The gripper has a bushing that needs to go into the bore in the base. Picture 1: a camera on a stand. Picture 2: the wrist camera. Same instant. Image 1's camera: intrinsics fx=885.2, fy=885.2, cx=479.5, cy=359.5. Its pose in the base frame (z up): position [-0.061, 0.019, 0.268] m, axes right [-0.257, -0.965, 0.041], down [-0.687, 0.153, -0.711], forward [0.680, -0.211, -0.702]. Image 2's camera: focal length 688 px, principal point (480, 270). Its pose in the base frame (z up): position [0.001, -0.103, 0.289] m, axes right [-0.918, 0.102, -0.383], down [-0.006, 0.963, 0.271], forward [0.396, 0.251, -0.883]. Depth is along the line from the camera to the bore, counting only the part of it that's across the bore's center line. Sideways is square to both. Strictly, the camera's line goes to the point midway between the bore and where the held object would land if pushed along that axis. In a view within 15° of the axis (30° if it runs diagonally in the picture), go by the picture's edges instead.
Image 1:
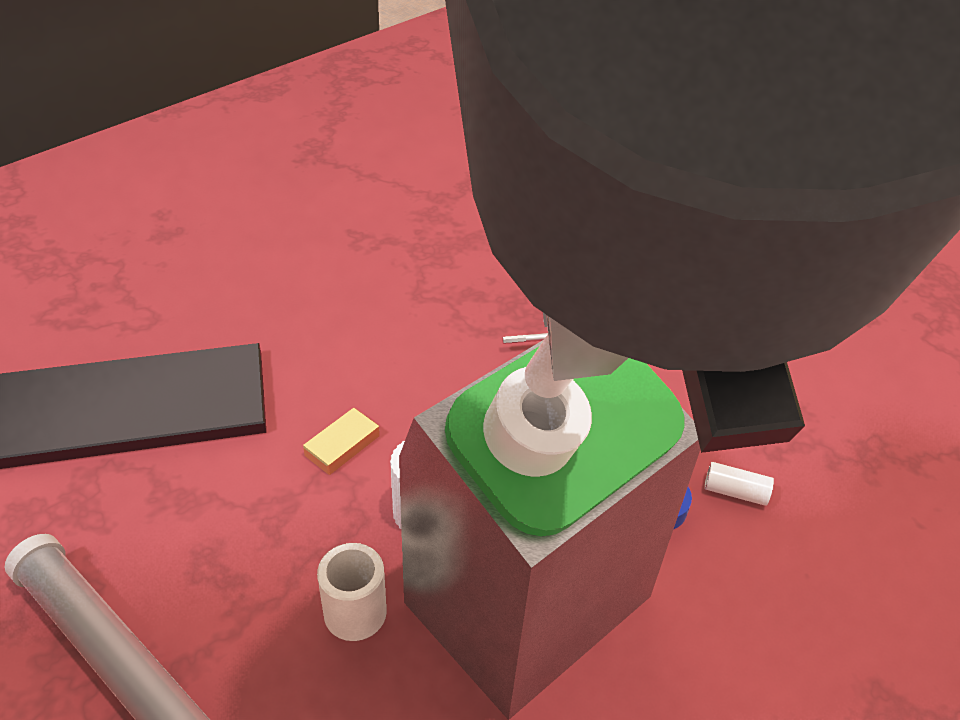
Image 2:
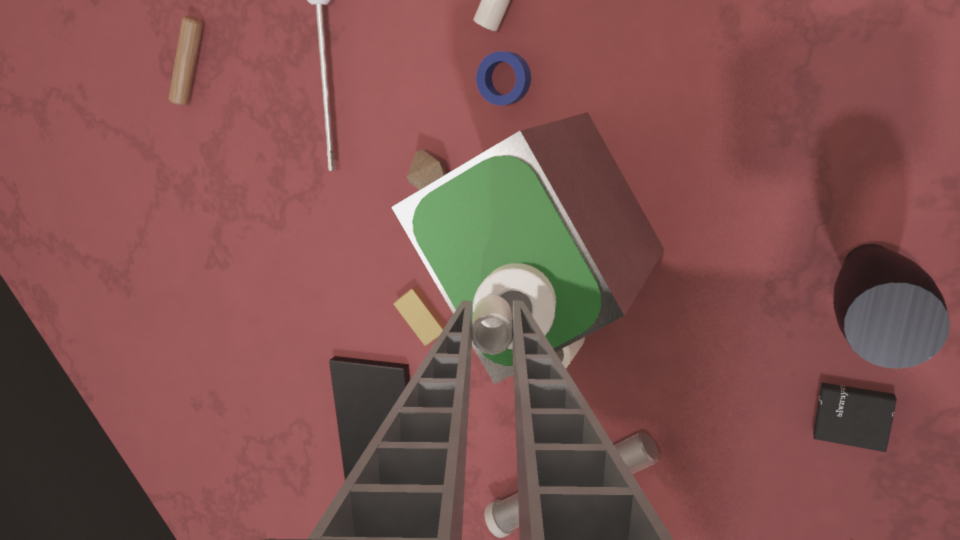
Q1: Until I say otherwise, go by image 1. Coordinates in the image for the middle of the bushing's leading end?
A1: (546, 377)
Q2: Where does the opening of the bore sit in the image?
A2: (545, 408)
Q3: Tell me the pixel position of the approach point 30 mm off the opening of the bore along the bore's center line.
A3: (587, 343)
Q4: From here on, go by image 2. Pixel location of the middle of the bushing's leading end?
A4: (492, 313)
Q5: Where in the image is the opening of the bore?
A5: (513, 309)
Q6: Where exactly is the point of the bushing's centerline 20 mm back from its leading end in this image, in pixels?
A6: (492, 331)
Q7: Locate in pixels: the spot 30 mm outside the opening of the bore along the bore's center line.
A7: (503, 331)
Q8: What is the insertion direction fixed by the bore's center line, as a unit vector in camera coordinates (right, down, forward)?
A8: [0.13, -0.13, 0.98]
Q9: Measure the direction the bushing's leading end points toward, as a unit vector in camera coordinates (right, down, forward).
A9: [0.02, -0.17, 0.99]
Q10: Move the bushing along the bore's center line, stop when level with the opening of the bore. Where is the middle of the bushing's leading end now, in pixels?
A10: (494, 309)
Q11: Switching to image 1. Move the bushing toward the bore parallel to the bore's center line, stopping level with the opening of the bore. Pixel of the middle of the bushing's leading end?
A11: (539, 387)
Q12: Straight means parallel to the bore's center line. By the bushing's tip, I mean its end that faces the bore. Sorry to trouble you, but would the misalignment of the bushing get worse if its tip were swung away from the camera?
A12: Yes
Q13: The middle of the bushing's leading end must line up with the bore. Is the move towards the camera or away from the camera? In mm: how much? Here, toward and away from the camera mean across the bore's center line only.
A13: towards, 4 mm
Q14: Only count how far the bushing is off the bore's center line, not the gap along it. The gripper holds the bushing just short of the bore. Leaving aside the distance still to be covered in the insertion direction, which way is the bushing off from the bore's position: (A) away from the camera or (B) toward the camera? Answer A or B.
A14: A
